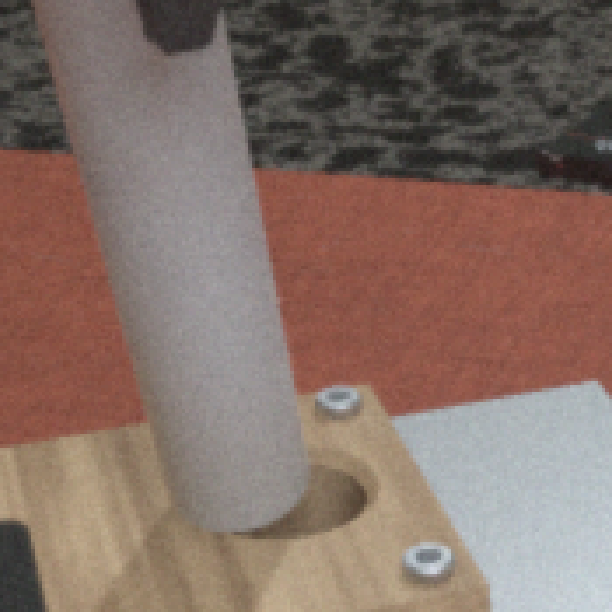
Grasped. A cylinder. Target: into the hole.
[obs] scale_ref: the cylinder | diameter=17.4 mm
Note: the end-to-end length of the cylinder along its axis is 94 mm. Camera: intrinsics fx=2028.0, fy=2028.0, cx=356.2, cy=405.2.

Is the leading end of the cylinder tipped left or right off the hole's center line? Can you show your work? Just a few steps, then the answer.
Leading end at [238, 476]
50 mm back along its center line: [163, 156]
If it were straight, that would be at [196, 78]
The difference has a component of 37.5 px left
At about 9.48 px/mm, that's 37.5 / 9.48 = 4.0 mm
Its top leans asin(4.0 / 50) = 5° that way, so its leading end points right
So: Right
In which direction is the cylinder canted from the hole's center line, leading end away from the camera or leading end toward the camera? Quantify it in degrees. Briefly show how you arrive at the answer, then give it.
If it were straight, the cylinder would be seen about 61° from end-on
It's seen about 42° from end-on
Its top leans 61 - 42 = 19° toward the camera, so its leading end points away from the camera
So: Away, 19°
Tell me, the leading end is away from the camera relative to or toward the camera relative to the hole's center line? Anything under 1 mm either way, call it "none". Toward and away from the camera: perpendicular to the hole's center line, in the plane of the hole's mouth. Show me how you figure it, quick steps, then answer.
Leading end at [238, 476], hole at [287, 490]
Gap along the axis ≈ 3.9 mm
Pushed straight in, it lands at [241, 504]
Its miss has a component of 8.8 px toward the camera
Scale that way ≈ 4.12 px/mm
Offset = 8.8 / 4.12 = 2.1 mm
So: Toward
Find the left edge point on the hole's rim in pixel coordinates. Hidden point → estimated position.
[209, 498]
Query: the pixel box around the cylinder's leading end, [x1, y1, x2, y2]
[167, 423, 309, 532]
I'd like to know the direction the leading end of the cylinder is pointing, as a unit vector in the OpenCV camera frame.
[0.11, 0.68, 0.72]
